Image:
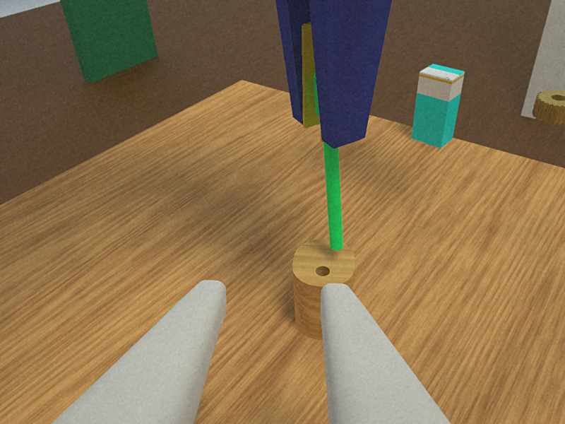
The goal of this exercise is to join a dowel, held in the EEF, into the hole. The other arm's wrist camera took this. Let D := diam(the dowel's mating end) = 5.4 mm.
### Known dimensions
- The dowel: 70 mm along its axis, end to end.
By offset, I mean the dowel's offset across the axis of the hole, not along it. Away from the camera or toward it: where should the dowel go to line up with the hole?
Toward it
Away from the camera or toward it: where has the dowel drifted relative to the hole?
Away from it
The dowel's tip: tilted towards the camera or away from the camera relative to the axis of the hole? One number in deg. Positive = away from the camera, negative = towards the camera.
-8.4
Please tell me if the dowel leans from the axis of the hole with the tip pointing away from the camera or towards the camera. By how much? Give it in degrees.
towards, 8.4 deg
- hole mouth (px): (322, 271)
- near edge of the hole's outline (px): (322, 276)
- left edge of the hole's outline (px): (315, 270)
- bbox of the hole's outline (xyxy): [315, 266, 329, 276]
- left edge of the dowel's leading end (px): (331, 247)
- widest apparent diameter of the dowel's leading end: 11 px
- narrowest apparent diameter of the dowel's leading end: 6 px
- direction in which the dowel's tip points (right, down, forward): [0.10, 0.87, 0.48]
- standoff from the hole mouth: 6.1 mm
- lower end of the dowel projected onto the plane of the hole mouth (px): (336, 258)
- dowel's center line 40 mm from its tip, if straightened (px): (338, 162)
